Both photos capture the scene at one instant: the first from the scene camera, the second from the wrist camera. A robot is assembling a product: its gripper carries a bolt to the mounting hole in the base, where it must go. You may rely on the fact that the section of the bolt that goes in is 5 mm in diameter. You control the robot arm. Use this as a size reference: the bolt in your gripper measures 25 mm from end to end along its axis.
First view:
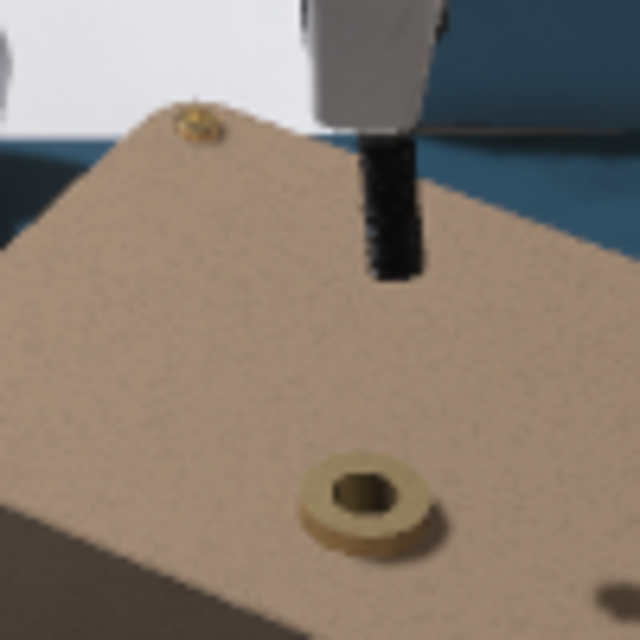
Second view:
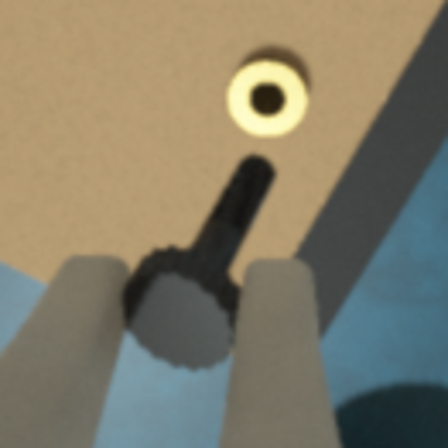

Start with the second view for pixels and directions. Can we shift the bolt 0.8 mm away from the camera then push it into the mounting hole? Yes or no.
No. Swing the bolt's tail end 14 deg right and 12 deg towards the camera, pivoting on its leading end. Then make that move, and slide it straight in.
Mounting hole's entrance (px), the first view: (365,494)
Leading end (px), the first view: (397,272)
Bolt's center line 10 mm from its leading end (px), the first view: (387,160)
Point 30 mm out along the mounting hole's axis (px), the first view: (394,218)
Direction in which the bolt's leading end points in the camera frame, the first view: [0.13, 0.91, 0.40]
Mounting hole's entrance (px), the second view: (267,99)
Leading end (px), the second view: (258,170)
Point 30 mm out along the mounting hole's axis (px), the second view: (254,198)
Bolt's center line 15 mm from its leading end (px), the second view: (212,253)
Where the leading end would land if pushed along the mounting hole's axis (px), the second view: (267,94)
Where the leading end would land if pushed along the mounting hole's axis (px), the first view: (374,495)
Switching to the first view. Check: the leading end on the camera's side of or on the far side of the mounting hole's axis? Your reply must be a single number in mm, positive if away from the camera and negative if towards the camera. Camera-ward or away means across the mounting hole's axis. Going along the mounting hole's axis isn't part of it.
0.0
